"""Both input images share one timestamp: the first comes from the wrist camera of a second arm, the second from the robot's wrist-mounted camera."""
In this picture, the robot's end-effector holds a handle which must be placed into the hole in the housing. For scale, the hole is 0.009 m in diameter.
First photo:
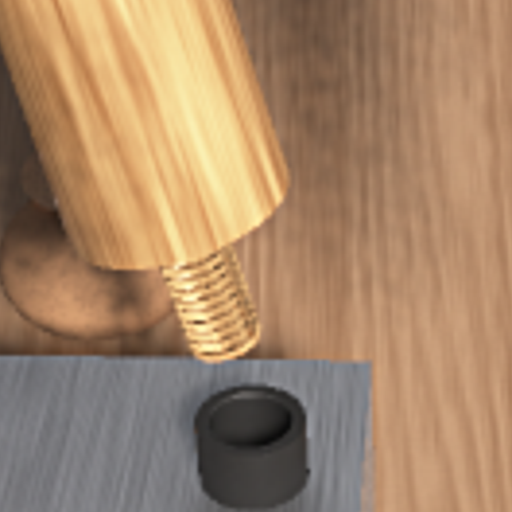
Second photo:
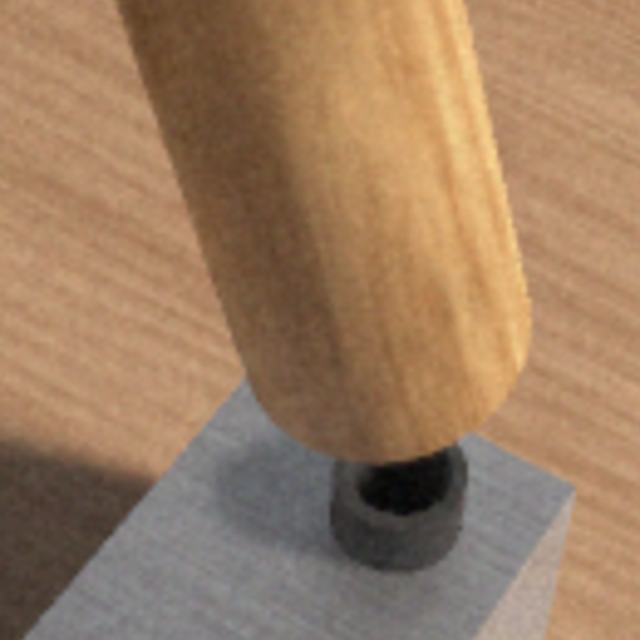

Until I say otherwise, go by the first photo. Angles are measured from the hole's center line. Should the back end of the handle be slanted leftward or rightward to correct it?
It should be slanted rightward.
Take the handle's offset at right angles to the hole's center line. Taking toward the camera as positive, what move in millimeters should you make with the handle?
-1.1 mm
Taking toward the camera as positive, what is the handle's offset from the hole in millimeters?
1.1 mm
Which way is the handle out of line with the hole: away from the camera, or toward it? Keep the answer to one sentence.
It is out of line toward the camera.
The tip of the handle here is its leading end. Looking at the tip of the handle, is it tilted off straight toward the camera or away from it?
Toward
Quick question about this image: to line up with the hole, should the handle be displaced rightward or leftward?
It should be displaced rightward.
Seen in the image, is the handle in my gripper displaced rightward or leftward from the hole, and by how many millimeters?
Leftward, 1.9 mm
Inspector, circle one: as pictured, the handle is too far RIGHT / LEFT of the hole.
Left
